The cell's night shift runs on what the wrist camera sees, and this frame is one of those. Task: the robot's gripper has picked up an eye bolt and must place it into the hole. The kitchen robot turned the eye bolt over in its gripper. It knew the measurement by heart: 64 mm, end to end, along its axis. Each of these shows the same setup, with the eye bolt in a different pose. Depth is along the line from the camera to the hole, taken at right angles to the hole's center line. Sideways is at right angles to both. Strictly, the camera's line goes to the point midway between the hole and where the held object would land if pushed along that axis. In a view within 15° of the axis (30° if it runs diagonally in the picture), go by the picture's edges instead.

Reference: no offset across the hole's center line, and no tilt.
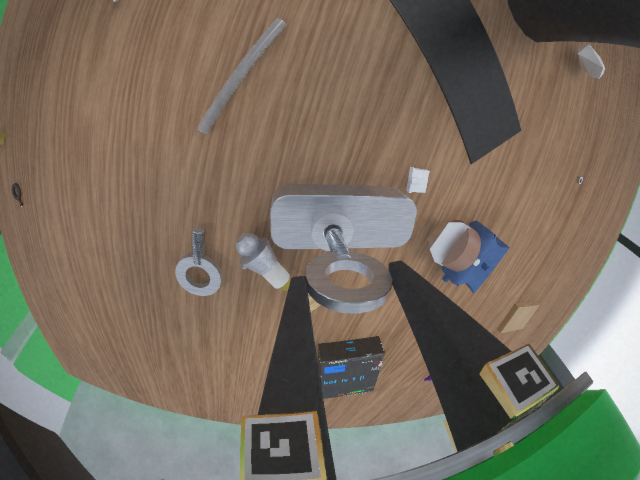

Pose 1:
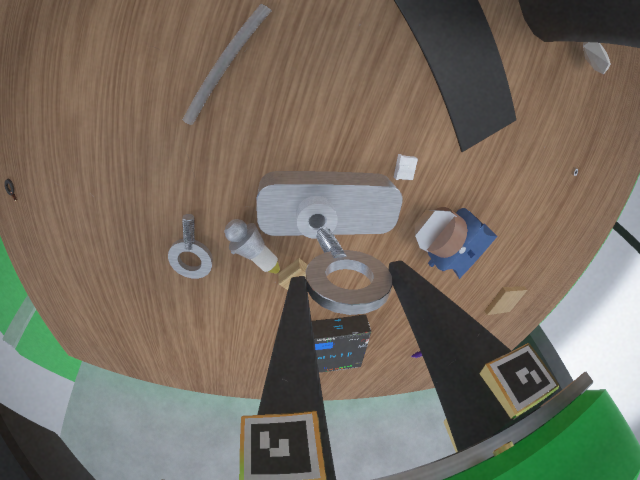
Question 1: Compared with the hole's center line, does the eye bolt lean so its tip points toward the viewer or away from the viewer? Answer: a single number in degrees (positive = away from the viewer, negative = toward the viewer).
2.8
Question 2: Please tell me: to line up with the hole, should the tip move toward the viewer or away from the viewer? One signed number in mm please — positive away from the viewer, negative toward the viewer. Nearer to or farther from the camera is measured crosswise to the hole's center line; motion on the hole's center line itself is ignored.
-2.0
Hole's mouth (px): (317, 221)

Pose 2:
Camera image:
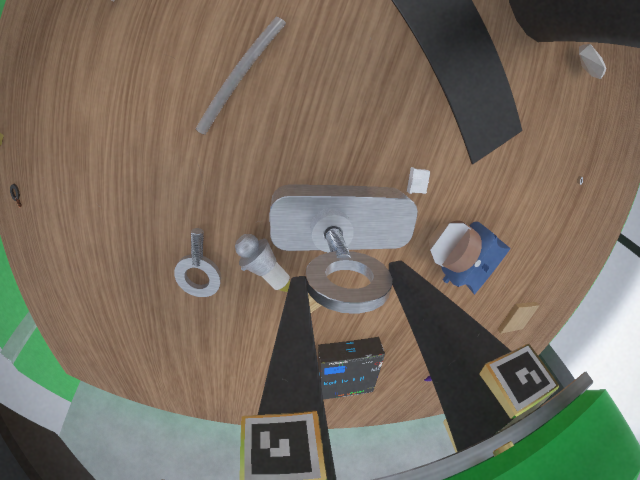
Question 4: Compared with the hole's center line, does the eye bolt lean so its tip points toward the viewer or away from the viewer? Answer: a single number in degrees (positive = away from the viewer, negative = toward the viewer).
0.2
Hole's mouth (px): (333, 234)

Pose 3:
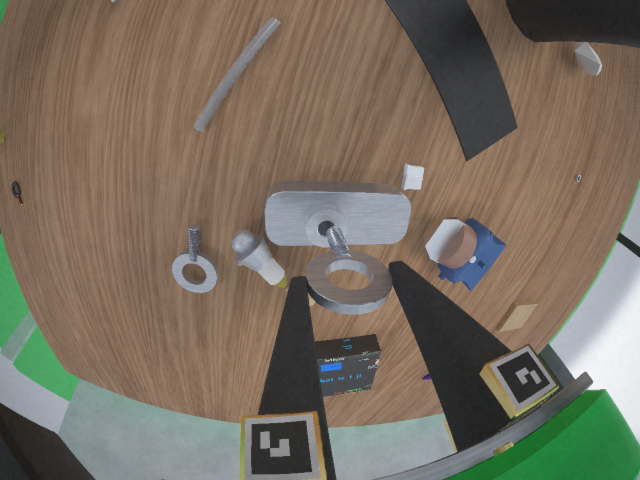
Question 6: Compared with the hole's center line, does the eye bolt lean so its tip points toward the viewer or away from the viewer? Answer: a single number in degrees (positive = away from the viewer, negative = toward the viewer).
-2.0
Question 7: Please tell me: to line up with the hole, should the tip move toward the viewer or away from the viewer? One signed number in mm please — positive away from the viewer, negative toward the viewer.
-1.3
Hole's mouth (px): (326, 229)

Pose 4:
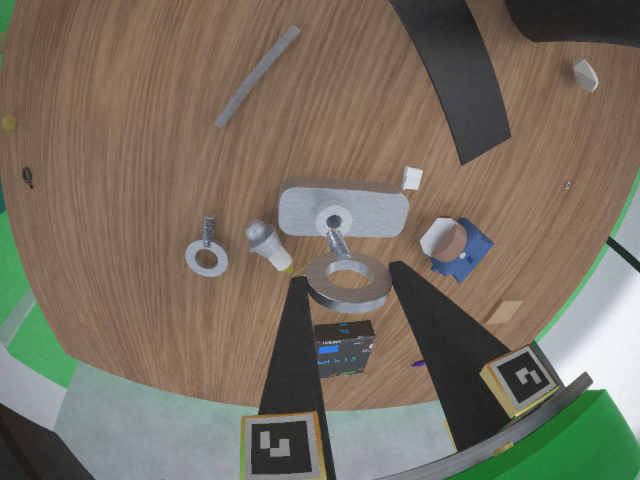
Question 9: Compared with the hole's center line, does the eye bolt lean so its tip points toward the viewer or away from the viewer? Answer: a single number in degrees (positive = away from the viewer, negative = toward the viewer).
2.8
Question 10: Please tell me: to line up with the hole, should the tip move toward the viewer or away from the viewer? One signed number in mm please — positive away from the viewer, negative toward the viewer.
5.6
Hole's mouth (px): (334, 222)

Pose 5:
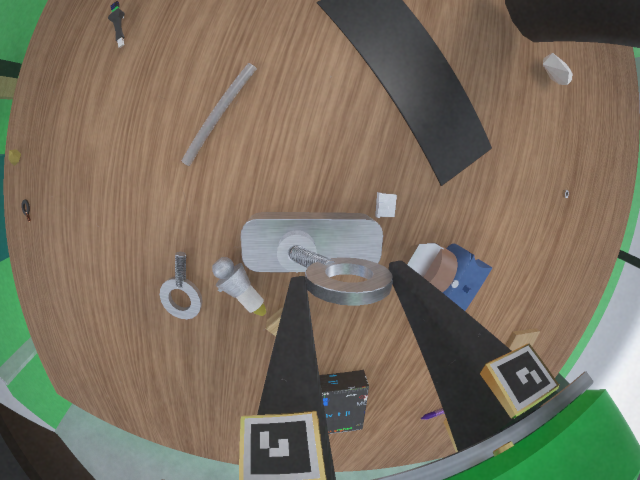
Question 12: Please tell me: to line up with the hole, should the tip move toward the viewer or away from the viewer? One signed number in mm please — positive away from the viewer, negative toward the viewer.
5.8
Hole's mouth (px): (296, 254)

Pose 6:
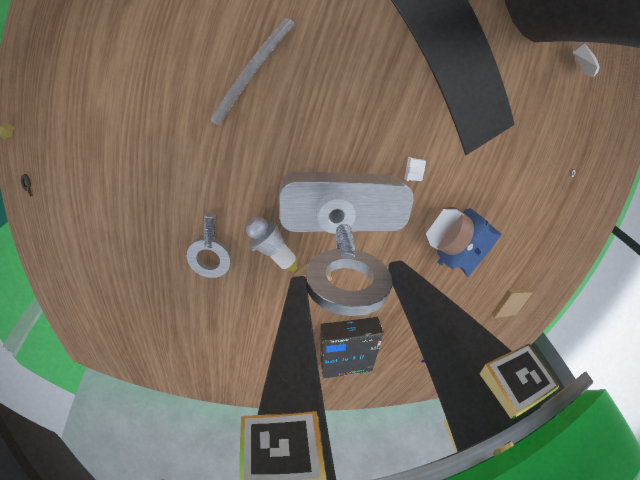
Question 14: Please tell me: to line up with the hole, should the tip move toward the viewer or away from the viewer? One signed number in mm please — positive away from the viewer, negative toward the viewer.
1.4
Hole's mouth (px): (337, 216)

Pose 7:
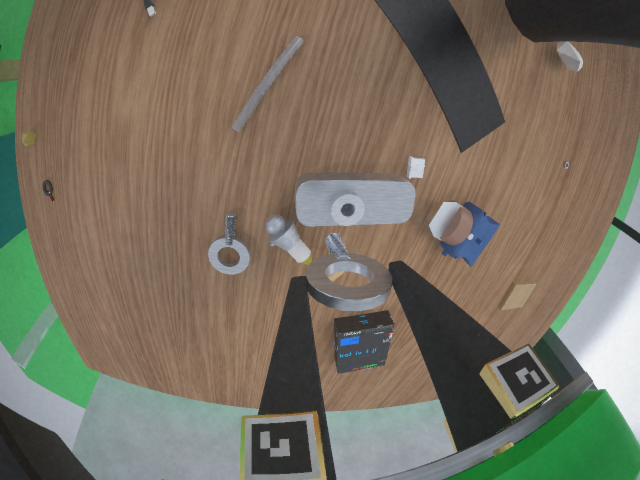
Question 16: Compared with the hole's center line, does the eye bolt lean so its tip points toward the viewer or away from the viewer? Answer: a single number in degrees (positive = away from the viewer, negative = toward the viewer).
3.5
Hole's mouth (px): (348, 210)
